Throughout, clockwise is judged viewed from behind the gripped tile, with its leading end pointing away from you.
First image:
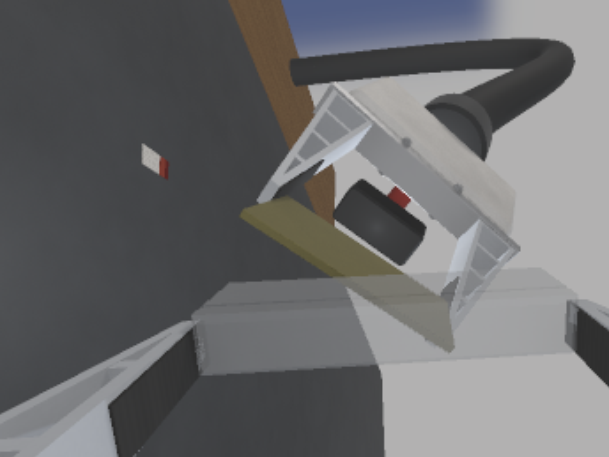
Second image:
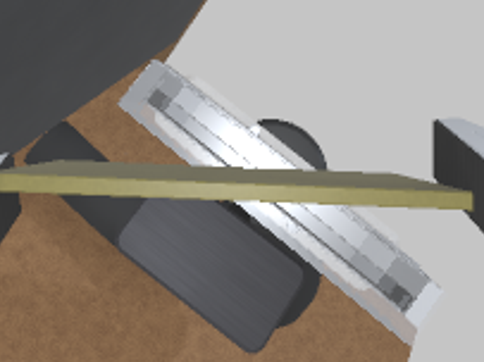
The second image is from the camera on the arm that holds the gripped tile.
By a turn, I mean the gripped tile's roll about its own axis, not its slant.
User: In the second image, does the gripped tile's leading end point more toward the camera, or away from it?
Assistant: Away

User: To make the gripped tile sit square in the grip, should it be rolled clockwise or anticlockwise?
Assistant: Anticlockwise

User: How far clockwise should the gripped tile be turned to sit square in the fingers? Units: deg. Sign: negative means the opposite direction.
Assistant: -6.8
